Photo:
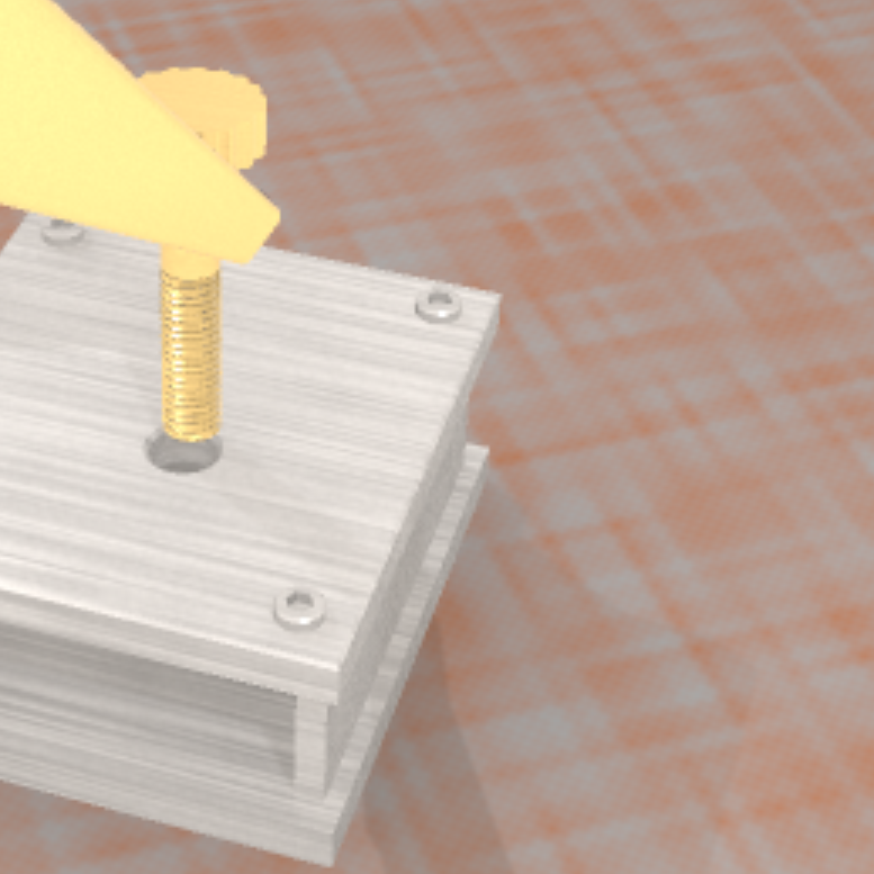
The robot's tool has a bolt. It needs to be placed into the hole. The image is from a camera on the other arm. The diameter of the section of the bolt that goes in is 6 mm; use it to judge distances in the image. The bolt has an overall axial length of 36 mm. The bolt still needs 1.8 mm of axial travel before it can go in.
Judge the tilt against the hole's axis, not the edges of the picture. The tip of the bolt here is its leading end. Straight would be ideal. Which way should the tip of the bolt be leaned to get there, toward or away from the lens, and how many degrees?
Away from the lens, 6.5°
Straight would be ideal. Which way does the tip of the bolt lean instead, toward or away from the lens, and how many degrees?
Toward the lens, 6.5°
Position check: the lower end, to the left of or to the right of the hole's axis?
right
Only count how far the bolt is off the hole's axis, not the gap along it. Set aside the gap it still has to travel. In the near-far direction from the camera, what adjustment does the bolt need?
Move it nearer the camera.
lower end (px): [192, 426]
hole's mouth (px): [183, 447]
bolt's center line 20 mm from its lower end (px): [190, 251]
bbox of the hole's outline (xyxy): [148, 425, 217, 470]
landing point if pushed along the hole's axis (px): [192, 440]
